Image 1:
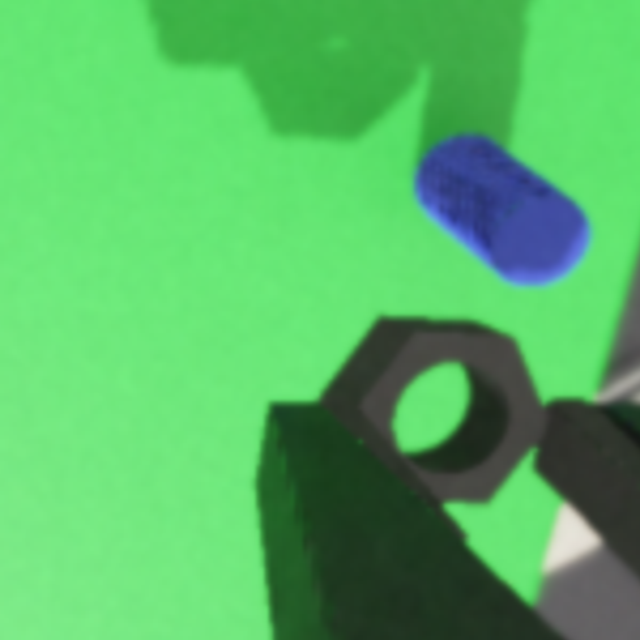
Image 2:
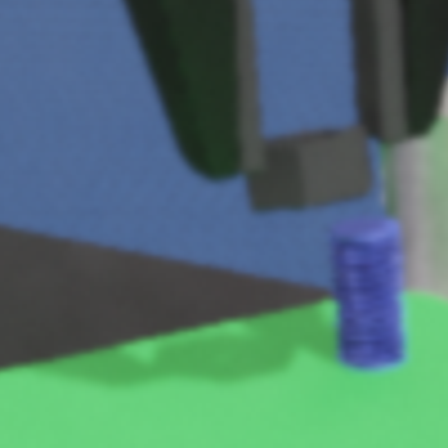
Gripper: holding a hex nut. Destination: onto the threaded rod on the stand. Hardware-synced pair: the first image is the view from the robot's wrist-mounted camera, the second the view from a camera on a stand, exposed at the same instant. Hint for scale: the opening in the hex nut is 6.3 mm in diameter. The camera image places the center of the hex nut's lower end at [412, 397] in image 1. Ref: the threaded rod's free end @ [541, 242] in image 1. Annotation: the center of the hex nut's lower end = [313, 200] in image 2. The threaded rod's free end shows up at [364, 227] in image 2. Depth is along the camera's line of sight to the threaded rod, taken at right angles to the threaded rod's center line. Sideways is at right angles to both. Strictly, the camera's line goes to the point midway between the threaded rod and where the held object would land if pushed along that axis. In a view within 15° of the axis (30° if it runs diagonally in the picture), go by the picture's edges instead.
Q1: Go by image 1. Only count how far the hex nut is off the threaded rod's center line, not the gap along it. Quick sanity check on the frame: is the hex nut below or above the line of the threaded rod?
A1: Below
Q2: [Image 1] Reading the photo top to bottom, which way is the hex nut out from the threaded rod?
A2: Toward the bottom
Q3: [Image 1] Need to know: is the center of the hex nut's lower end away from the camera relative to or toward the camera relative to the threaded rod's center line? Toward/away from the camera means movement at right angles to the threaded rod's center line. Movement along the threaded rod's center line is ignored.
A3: toward
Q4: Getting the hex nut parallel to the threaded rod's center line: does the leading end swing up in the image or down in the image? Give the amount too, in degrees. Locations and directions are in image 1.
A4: up, 9°
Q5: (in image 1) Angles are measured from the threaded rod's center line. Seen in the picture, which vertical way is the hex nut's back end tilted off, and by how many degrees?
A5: Up, 9°
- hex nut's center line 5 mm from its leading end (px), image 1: [451, 418]
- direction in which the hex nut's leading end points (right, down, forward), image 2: [0.13, 0.97, 0.20]
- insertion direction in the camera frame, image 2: [0.02, 0.93, 0.36]
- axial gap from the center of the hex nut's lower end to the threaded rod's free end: 6 mm
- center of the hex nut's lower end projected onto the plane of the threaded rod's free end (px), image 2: [318, 269]
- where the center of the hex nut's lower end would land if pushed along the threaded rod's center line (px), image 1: [373, 356]
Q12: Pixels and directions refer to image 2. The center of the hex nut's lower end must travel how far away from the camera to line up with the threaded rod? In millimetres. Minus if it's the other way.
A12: 11
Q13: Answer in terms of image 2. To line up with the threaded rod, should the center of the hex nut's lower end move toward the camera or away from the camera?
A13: away
